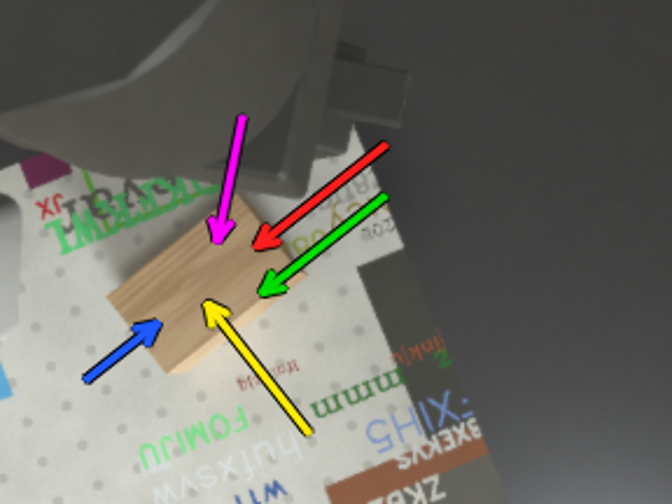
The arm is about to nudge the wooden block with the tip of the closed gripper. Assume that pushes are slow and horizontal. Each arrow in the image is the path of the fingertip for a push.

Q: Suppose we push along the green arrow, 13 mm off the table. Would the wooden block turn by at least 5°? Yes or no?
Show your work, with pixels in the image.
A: The push goes from (384, 196) to (263, 292).
In the image, it goes mostly left.
The center of mass is at (210, 285).
The push's line passes below the center of mass.
Pushing left, below the center of mass, turns it clockwise.
Answer: Yes
